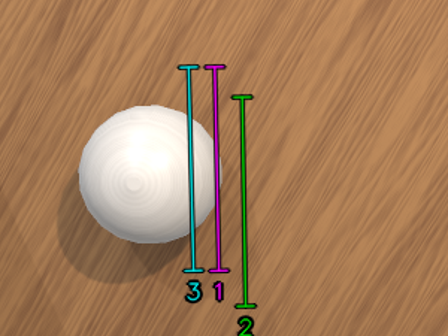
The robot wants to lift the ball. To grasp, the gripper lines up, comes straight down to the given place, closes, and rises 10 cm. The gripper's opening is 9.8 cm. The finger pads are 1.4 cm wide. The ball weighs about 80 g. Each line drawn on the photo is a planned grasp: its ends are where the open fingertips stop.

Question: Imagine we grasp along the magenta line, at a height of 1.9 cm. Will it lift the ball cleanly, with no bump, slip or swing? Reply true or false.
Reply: false
